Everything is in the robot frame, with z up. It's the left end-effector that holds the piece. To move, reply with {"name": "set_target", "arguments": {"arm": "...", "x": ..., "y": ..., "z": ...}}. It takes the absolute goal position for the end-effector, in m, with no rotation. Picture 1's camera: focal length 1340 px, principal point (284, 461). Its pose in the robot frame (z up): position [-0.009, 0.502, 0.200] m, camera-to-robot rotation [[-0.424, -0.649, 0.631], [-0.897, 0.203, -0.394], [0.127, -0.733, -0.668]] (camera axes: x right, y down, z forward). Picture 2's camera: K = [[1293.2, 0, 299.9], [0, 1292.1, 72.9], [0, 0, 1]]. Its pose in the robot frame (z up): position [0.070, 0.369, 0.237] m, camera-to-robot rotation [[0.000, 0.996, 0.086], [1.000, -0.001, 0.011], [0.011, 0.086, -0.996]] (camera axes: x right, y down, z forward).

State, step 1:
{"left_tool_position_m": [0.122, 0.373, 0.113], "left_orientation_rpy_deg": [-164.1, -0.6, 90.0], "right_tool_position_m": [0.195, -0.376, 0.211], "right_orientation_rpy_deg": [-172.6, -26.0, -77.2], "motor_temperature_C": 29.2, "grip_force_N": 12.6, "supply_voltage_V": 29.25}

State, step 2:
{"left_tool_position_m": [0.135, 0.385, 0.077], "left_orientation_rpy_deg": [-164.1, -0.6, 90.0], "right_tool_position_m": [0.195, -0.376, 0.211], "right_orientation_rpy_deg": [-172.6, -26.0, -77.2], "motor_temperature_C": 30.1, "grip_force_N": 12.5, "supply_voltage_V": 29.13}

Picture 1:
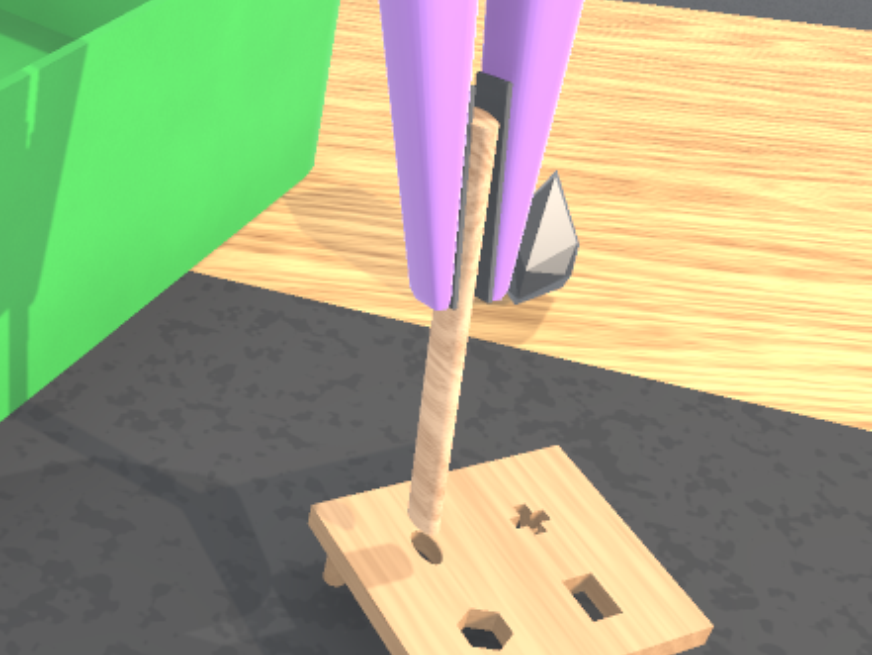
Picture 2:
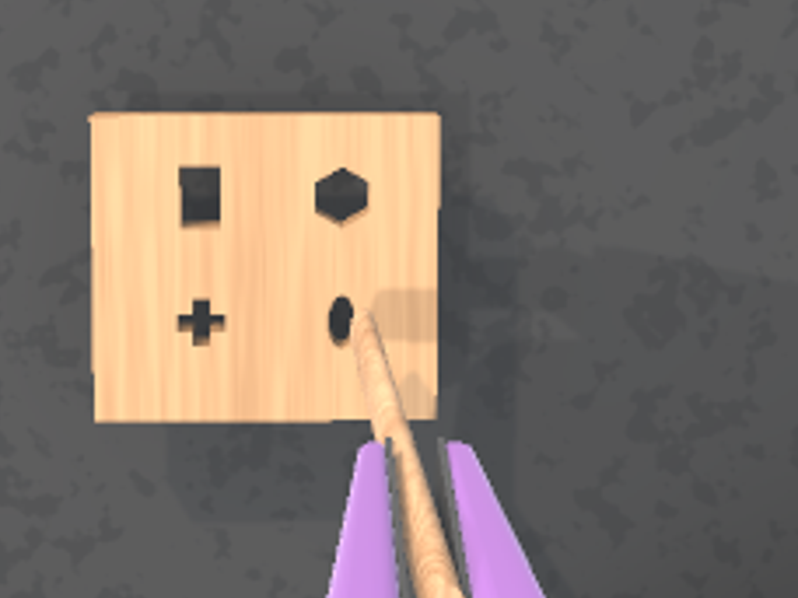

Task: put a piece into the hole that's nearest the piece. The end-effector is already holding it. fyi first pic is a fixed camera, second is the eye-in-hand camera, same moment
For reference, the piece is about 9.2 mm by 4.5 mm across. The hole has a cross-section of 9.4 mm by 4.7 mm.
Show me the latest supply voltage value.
29.13 V
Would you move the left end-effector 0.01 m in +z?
{"name": "set_target", "arguments": {"arm": "left", "x": 0.135, "y": 0.385, "z": 0.087}}
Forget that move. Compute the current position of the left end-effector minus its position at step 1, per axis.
[0.013, 0.012, -0.036]
